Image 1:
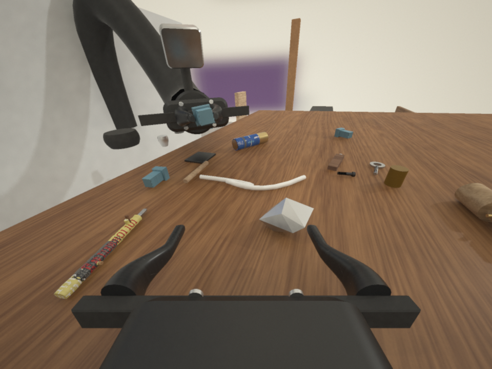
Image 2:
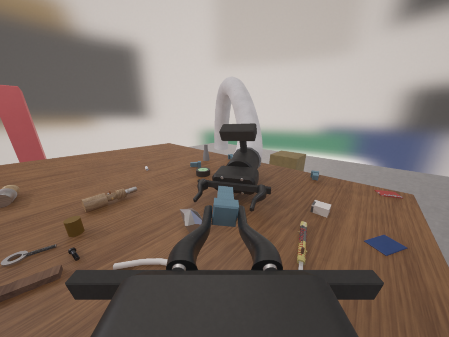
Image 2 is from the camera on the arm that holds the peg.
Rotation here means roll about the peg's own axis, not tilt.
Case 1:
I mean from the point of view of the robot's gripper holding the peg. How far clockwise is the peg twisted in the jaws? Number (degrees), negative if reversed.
7
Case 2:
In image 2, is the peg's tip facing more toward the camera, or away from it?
Away
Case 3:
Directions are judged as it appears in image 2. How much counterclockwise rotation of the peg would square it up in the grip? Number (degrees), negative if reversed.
7
